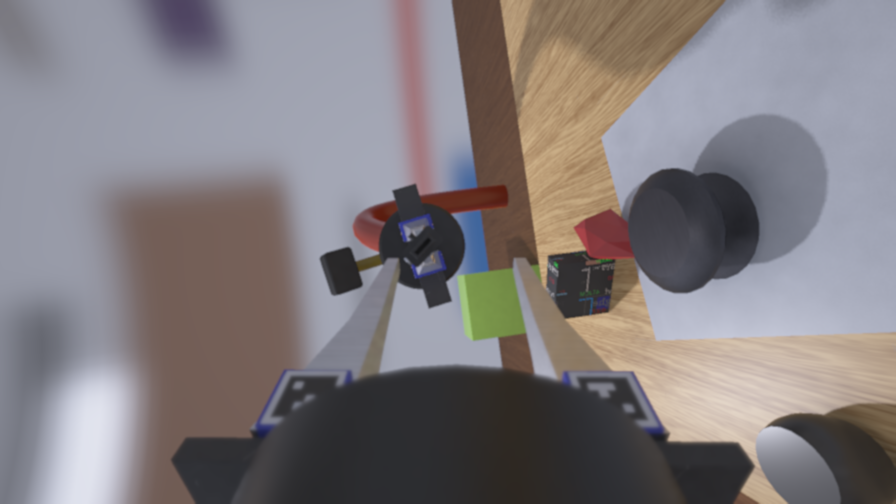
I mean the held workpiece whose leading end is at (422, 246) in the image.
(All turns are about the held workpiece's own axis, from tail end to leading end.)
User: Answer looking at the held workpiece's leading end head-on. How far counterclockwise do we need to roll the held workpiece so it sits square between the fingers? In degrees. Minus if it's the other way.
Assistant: -30

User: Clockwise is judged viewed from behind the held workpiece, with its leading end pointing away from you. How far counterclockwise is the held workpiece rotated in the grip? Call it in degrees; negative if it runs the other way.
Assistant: -30

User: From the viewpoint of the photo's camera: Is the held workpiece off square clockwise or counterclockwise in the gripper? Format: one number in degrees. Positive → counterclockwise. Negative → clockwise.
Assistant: 30

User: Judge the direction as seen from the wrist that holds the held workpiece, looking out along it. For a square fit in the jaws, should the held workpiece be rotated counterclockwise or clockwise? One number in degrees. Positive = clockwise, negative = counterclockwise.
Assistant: -30
